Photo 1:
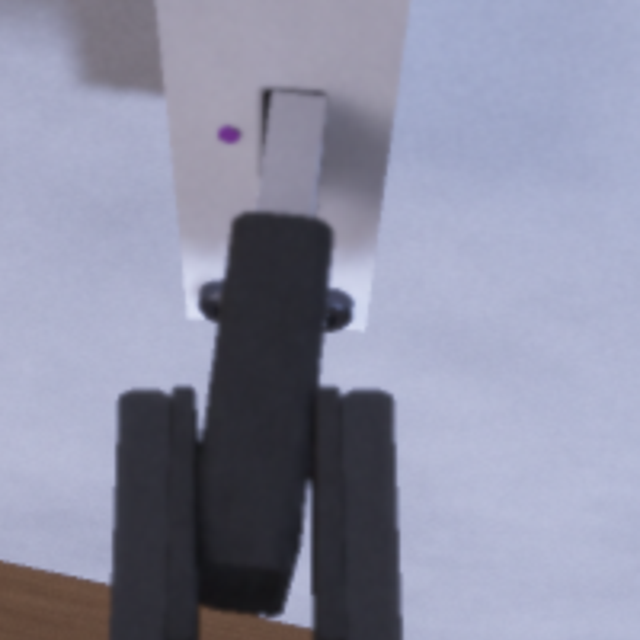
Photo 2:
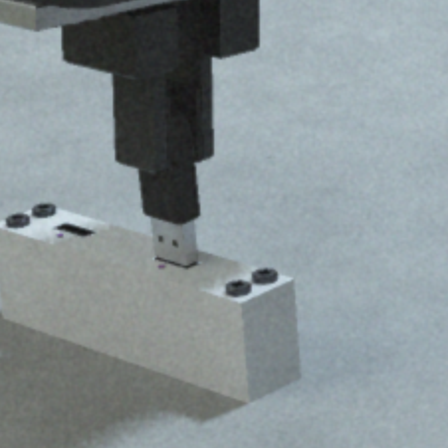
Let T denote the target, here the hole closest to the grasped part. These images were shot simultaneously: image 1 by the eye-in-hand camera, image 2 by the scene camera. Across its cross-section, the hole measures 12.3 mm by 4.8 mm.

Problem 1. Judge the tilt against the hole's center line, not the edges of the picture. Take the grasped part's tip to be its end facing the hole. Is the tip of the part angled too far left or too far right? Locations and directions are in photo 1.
Too far right
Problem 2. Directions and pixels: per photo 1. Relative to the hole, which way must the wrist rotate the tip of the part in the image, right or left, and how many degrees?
Left, 2 degrees
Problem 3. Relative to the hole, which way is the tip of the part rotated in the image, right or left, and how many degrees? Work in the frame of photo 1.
Right, 2 degrees
